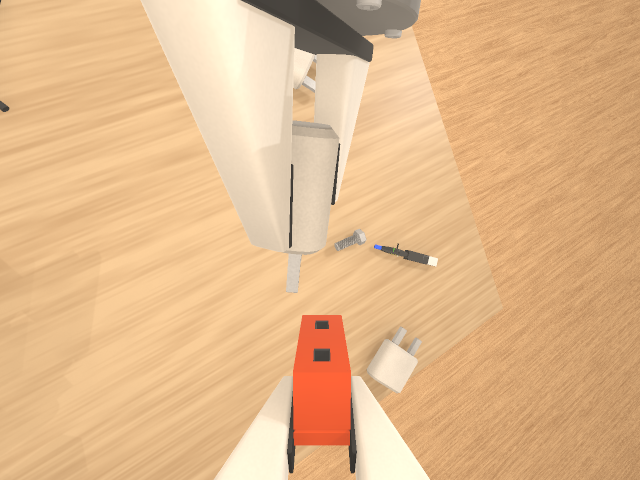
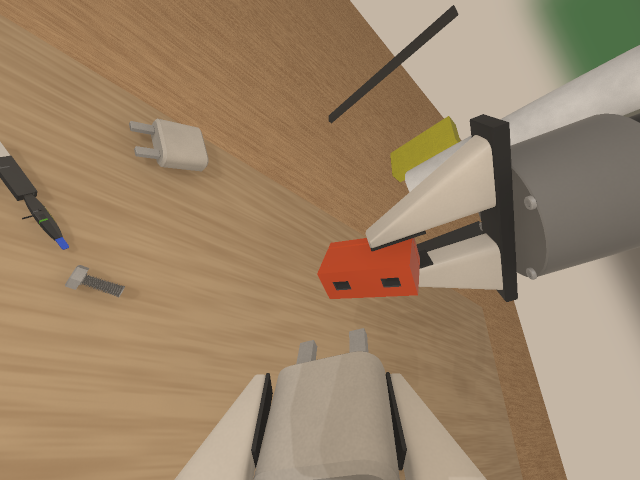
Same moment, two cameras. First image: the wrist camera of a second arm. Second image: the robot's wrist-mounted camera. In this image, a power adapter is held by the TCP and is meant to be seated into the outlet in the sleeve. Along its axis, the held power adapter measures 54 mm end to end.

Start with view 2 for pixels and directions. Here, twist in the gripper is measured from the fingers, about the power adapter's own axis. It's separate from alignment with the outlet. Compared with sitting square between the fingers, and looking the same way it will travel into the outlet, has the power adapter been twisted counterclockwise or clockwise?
counterclockwise
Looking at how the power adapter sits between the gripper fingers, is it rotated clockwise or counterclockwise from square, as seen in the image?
Counterclockwise
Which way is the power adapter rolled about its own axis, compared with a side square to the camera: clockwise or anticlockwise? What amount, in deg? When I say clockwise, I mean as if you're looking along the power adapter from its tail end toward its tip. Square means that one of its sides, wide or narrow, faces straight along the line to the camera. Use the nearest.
23.2° anticlockwise
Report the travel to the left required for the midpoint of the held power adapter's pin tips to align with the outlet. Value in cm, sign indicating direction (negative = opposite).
-0.71
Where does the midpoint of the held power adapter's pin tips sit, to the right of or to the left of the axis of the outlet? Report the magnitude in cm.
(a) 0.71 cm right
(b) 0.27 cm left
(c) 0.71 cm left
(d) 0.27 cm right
c
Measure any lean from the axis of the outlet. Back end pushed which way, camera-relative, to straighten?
Away from the camera.
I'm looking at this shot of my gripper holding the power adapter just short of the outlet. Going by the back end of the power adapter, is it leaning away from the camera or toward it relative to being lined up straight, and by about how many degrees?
Toward the camera, 13.2°
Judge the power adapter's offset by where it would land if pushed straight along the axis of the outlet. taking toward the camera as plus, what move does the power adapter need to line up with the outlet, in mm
+15.8 mm
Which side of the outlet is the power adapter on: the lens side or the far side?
the far side
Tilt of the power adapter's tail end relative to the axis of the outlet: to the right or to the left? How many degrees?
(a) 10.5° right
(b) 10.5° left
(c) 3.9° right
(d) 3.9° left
a
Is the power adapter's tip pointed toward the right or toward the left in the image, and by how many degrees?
Toward the left, 10.5°
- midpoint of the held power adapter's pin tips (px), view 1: [294, 272]
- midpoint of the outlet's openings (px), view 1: [321, 338]
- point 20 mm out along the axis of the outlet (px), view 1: [321, 282]
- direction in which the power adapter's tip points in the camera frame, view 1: [-0.11, 0.91, 0.40]
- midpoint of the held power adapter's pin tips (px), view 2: [332, 338]
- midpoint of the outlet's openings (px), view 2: [365, 284]
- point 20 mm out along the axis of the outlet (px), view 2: [356, 321]
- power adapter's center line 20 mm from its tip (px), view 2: [330, 380]
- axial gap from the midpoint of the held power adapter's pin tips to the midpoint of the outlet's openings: 1.99 cm
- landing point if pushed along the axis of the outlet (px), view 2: [343, 302]
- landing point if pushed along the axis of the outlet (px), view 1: [295, 321]
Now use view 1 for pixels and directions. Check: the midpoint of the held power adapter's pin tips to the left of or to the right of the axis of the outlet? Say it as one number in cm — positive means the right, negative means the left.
-0.98
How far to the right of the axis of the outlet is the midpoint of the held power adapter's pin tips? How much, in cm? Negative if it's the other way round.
-0.98
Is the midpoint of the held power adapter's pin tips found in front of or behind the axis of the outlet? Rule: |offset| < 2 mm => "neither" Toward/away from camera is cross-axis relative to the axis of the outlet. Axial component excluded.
behind
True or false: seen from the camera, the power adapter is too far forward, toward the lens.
False
